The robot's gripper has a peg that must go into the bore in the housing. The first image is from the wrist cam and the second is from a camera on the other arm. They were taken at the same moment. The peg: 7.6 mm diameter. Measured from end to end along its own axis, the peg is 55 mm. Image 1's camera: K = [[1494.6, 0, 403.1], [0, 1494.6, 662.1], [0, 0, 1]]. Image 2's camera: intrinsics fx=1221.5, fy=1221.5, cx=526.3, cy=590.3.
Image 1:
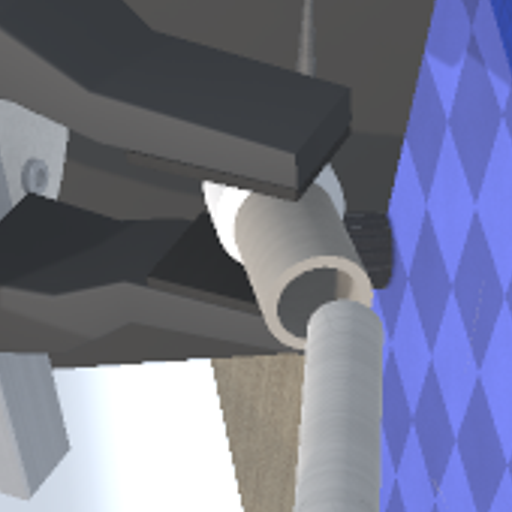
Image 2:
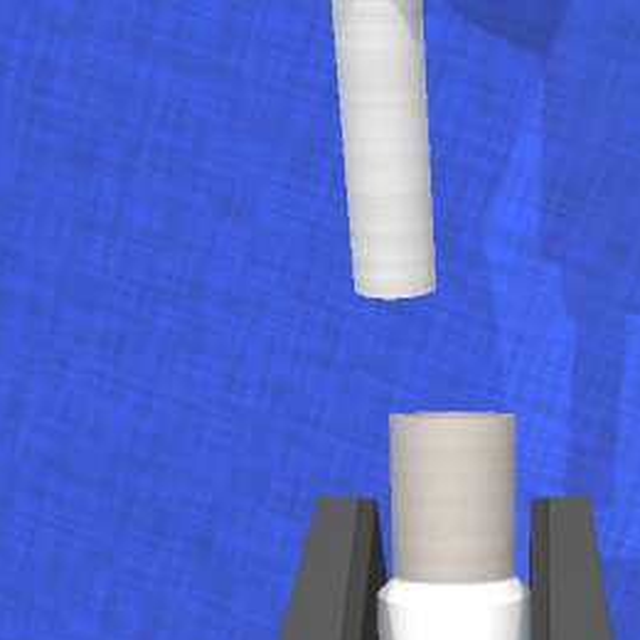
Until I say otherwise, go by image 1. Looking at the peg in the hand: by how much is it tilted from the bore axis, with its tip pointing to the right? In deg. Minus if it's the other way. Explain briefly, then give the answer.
Tip at (345, 331)
20 mm back along its center line: (339, 467)
If it were straight, that would be at (403, 463)
The difference has a component of 60.3 px to the left
At about 10.96 px/mm, that's 60.3 / 10.96 = 5.5 mm
Its rear end leans asin(5.5 / 20) = 16° that way, so its tip points to the right
Final answer: 16
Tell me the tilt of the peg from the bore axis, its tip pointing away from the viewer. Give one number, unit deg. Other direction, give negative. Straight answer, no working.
6
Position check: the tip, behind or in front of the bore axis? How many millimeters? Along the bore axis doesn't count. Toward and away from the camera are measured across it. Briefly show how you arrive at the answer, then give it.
Image 1: tip at (345, 331), bore at (319, 304)
Image 2: tip at (395, 288), bore at (452, 415)
Let g be the gap along the axis, d the offset away from image 1's camera, and s the offset to the right in image 1
s ≈ 1.4 mm
In image 1 it looks 3.4 mm out along the axis: 0.62 g + 0.78 d - 0.01 s = 3.4
In image 2 it looks 11.8 mm out along the axis: 1.0 g + 0.01 d + 0.05 s = 11.8
Solving: g = 11.8 mm, d = -5.0 mm
Final answer: In front, 5.0 mm
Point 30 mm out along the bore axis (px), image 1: (398, 491)
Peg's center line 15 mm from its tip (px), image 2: (384, 117)
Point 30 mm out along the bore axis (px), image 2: (448, 81)
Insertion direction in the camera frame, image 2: [0.00, 0.98, 0.19]
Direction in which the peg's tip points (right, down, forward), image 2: [0.01, 0.88, 0.47]
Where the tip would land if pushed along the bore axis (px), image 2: (398, 415)
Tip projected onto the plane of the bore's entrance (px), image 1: (315, 263)
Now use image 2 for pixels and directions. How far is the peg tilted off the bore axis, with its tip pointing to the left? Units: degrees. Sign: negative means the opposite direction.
-2
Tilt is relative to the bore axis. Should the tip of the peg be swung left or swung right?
It should be swung left.
